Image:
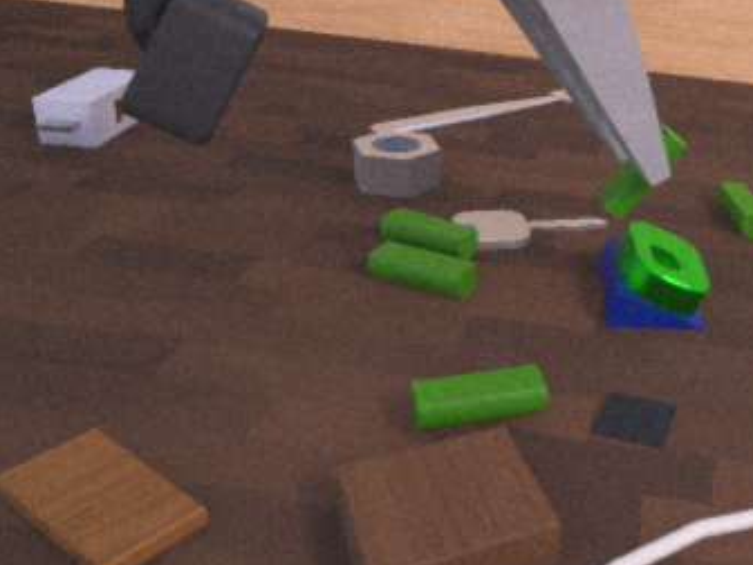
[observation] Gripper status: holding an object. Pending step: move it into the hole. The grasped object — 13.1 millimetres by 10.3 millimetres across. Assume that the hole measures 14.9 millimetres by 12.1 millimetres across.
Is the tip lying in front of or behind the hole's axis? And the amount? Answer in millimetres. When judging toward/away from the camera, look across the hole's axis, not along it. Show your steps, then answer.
Tip at (608, 206), hole at (663, 257)
Gap along the axis ≈ 2.7 mm
Pushed straight in, it lands at (604, 212)
Its miss has a component of 10.1 px away from the viewer
Scale that way ≈ 1.03 px/mm
Offset = 10.1 / 1.03 = 9.8 mm
Answer: Behind, 9.8 mm
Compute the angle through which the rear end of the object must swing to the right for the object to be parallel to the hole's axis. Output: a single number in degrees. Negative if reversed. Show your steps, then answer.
Tip at (608, 206)
30 mm back along its center line: (666, 141)
If it were straight, that would be at (648, 131)
The difference has a component of 19.4 px to the right
At about 2.97 px/mm, that's 19.4 / 2.97 = 6.5 mm
Its rear end leans asin(6.5 / 30) = 13° that way, so its tip points to the left
Answer: -13
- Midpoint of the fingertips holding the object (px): (647, 174)
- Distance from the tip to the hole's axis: 26.7 mm
